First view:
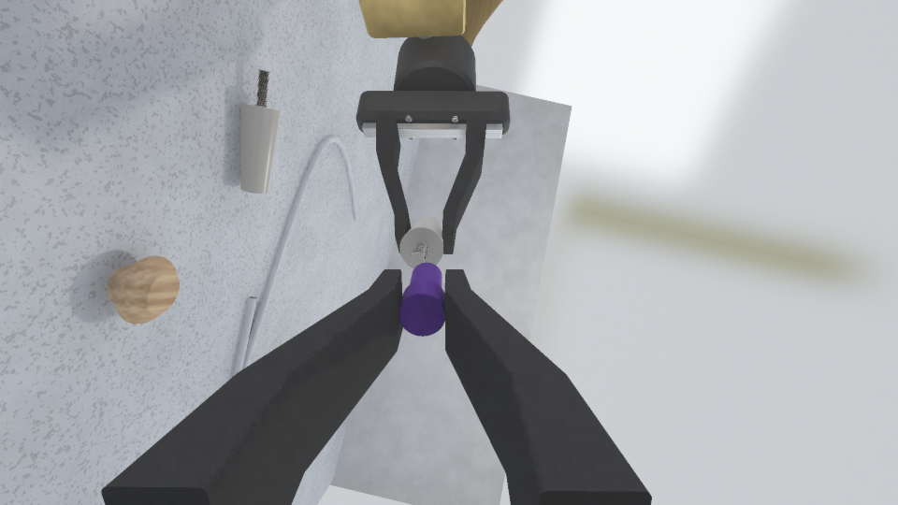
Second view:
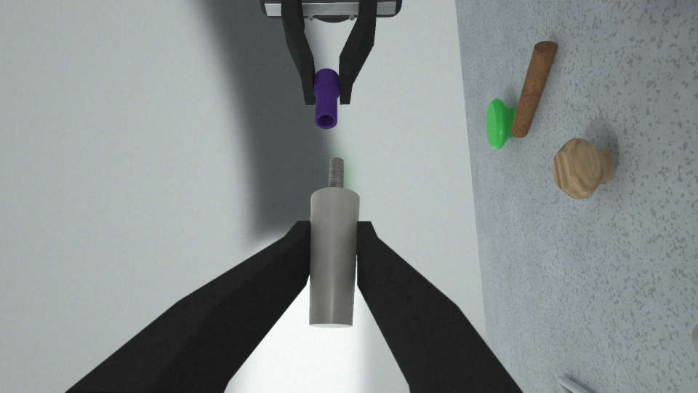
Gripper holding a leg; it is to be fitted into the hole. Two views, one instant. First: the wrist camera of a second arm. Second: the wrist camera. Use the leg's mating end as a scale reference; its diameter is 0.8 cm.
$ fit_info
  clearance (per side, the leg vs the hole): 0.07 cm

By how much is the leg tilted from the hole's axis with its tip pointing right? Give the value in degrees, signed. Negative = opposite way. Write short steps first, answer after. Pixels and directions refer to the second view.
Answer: Tip at [336, 161]
50 mm back along its center line: [333, 249]
If it were straight, that would be at [337, 247]
The difference has a component of 3.7 px left
At about 2.16 px/mm, that's 3.7 / 2.16 = 1.7 mm
Its rear end leans asin(1.7 / 50) = 2° that way, so its tip points right
=> 2

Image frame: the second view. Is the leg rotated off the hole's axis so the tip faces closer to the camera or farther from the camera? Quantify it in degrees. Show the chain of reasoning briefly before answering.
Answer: If it were straight, the leg would be seen about 53° from end-on
It's seen about 55° from end-on
Its rear end leans 55 - 53 = 2° farther from the camera, so its tip points closer to the camera
=> Closer, 2 degrees
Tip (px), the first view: [417, 260]
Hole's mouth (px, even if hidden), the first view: [426, 276]
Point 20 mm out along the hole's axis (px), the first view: [428, 262]
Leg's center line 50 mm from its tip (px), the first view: [425, 238]
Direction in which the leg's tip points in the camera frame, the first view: [-0.04, 0.23, -0.97]
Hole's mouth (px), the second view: [326, 121]
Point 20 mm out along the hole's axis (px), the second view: [325, 147]
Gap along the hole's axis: 28.2 mm
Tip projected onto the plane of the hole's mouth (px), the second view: [336, 123]
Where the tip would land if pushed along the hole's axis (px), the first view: [412, 279]

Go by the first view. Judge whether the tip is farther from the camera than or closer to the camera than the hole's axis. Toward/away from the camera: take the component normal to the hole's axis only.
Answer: Farther

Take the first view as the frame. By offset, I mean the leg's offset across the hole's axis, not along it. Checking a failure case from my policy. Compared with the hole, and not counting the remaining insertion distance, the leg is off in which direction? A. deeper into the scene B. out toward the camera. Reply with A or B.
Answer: A

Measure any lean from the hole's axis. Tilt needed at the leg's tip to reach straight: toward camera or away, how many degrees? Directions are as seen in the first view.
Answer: Away, 2°

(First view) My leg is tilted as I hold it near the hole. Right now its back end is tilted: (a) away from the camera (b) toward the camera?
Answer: a
